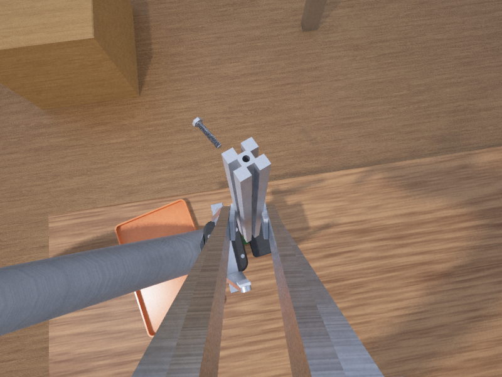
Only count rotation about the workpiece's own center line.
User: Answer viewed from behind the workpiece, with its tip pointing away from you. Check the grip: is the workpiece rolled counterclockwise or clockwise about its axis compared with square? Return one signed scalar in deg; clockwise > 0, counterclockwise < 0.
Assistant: -30.2
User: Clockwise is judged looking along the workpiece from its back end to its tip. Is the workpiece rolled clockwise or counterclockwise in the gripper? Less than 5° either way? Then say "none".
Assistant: Counterclockwise
